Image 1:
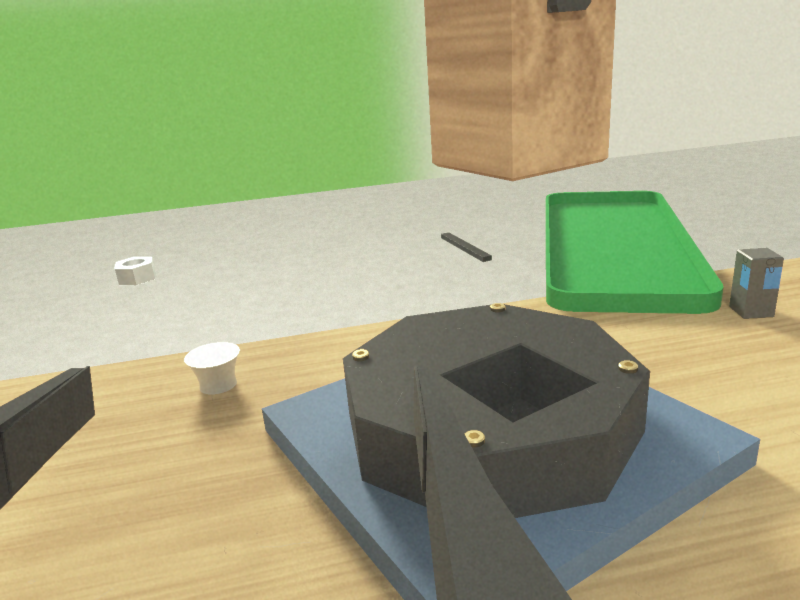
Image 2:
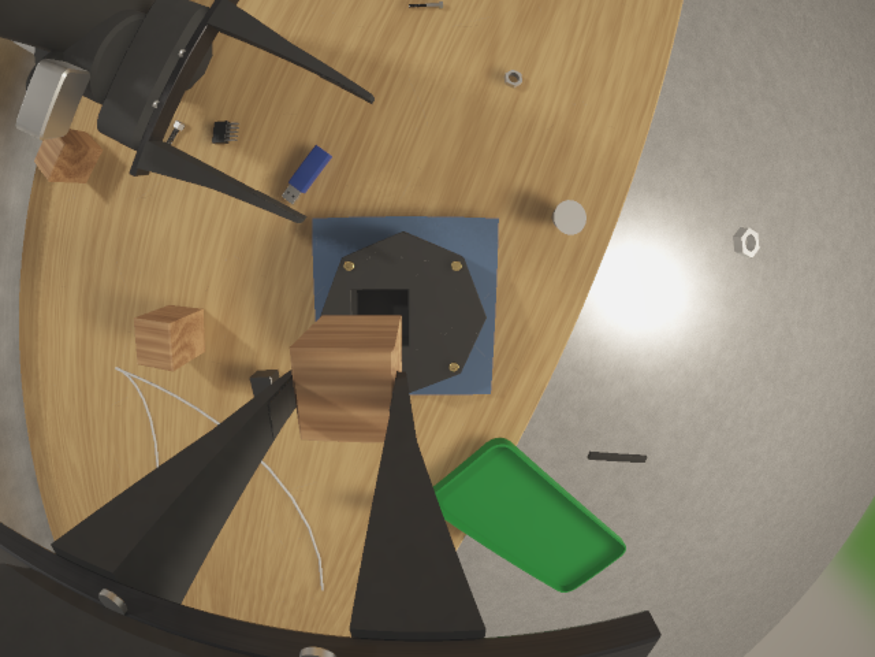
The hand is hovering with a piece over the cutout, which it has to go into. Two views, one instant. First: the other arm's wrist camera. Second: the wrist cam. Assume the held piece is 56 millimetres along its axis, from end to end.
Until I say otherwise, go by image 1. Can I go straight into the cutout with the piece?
Yes. It's lined up and straight, so guide it straight in.
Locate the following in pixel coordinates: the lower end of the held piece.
(517, 164)
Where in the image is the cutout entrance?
(517, 378)
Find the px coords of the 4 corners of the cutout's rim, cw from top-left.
(441, 374), (521, 343), (597, 381), (512, 421)
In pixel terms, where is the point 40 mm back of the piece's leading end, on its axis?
(517, 28)
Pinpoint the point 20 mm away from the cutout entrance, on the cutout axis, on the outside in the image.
(517, 328)
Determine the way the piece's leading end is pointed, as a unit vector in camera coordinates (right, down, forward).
[0.07, 0.93, 0.37]
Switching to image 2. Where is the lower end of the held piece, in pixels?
(363, 352)
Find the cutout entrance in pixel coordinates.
(379, 318)
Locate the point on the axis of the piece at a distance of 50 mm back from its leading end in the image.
(345, 392)
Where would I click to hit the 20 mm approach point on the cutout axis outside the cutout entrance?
(376, 325)
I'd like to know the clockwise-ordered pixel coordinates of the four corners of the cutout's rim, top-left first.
(350, 290), (408, 289), (408, 345), (352, 345)
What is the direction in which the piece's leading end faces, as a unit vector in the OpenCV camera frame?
[-0.04, -0.25, 0.97]
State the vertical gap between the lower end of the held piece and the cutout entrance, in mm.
78.4 mm
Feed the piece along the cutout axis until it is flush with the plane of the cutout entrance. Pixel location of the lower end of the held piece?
(379, 318)
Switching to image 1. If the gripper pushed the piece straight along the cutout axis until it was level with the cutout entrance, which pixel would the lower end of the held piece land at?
(517, 378)
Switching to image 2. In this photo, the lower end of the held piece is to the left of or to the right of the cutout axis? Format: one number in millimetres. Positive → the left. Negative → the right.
0.3
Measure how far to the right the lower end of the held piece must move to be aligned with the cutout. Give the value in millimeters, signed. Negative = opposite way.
0.3
